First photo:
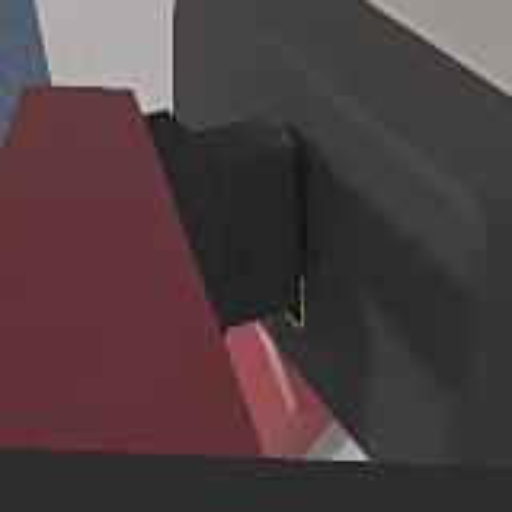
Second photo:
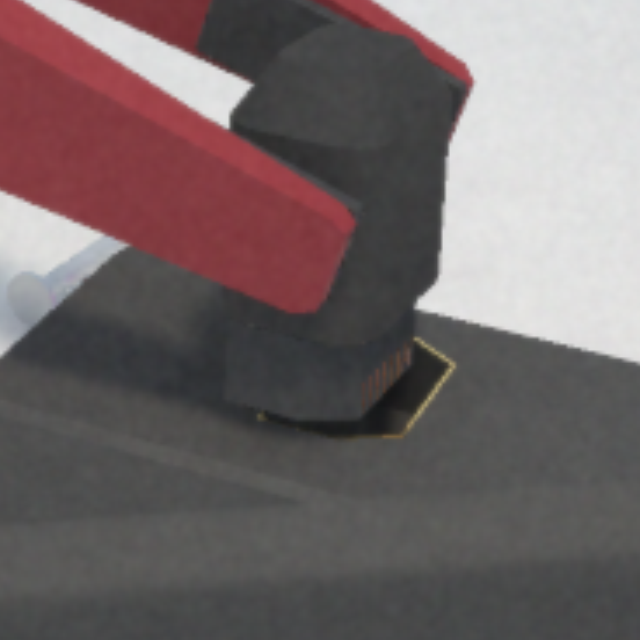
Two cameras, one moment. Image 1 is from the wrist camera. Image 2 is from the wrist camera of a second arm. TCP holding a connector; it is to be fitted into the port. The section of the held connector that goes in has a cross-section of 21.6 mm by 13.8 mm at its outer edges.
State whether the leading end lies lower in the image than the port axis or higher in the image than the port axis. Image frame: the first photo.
higher
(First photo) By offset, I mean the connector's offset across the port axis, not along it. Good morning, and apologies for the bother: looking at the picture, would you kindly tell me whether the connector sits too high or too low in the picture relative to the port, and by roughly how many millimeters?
Too high, by 2.3 mm
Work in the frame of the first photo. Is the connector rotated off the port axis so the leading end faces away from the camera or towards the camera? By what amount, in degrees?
3° towards
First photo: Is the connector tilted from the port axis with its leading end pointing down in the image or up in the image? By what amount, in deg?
5° up
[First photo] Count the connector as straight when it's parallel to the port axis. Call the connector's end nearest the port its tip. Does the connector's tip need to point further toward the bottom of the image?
Yes
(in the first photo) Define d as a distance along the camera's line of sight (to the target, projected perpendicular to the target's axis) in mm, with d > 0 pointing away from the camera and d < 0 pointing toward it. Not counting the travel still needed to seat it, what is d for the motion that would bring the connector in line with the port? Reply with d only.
4.6
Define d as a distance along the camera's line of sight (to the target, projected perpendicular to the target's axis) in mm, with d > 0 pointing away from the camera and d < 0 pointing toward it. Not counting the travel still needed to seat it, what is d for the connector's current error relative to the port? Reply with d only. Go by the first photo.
-4.6
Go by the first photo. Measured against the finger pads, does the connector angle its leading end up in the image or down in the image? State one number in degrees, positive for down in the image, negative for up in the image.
-9
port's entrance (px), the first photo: [278, 218]
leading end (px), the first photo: [272, 200]
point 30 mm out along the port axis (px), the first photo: [40, 262]
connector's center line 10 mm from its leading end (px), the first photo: [193, 222]
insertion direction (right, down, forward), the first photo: [0.95, -0.15, 0.27]
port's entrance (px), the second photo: [364, 383]
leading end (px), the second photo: [326, 378]
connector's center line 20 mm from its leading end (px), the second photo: [337, 201]
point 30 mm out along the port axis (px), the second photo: [373, 130]
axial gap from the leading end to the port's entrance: 2.3 mm
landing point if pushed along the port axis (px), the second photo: [325, 396]
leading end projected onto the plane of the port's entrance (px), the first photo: [290, 197]
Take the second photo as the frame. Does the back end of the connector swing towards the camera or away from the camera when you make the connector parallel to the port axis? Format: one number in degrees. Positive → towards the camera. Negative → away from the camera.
6
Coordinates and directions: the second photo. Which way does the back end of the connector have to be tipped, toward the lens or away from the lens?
Toward the lens
